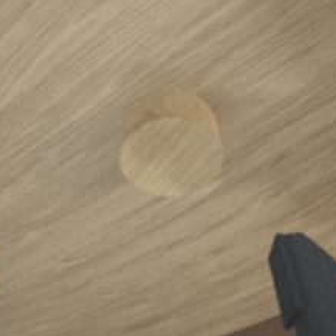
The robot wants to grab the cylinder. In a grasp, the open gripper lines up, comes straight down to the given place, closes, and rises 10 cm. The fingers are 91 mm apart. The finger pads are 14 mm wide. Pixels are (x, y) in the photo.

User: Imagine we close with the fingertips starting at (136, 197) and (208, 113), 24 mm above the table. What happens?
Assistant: It's held firmly, and lifts cleanly.
